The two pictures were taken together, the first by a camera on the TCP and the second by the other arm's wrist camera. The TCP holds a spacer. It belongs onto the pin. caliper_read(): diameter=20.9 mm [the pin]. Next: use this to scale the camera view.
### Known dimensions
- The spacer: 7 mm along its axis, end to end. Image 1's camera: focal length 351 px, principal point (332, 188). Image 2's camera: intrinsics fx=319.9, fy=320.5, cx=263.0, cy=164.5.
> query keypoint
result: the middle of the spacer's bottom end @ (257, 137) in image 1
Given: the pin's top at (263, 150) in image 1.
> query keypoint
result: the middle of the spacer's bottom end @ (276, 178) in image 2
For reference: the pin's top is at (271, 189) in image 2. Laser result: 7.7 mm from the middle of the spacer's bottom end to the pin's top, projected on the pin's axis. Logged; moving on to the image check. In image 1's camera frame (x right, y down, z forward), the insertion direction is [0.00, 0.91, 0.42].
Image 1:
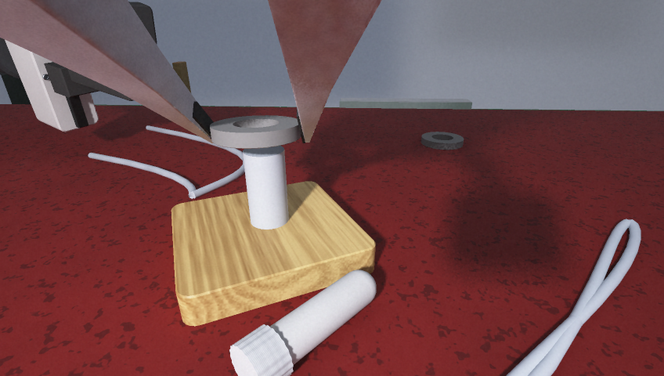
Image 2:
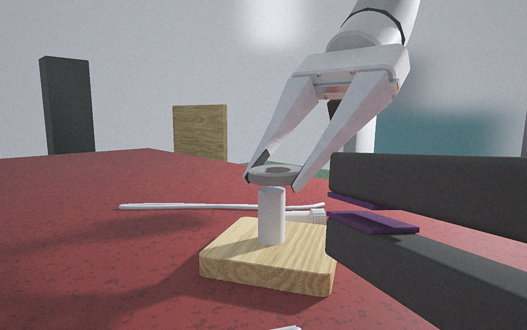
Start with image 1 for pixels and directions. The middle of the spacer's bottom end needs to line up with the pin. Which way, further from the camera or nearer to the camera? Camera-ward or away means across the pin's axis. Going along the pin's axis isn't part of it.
Further

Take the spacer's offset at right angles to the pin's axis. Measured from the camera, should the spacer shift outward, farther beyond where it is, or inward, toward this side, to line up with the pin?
Outward

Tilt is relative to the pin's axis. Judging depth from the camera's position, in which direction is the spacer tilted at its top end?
Away from the camera's position

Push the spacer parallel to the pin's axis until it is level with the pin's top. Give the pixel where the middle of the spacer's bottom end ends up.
(258, 152)

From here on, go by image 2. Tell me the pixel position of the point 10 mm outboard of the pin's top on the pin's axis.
(271, 176)

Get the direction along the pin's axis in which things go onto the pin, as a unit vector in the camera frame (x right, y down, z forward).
[-0.01, 0.99, 0.16]

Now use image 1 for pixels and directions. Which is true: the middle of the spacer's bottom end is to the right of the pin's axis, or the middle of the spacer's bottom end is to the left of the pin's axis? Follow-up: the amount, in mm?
Left, 2.5 mm

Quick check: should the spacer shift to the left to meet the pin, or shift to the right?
It should shift to the right.

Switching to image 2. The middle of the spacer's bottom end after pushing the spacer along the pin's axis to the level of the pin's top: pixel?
(276, 188)

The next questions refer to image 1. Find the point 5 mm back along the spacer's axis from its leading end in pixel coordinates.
(256, 127)

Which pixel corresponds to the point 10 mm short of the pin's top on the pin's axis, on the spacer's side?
(261, 130)

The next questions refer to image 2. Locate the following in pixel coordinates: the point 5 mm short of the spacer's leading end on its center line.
(276, 172)

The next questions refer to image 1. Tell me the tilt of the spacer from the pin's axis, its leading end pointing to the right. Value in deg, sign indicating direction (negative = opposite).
-0.5

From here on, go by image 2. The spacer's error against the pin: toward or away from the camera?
Away

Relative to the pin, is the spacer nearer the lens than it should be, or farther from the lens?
Farther
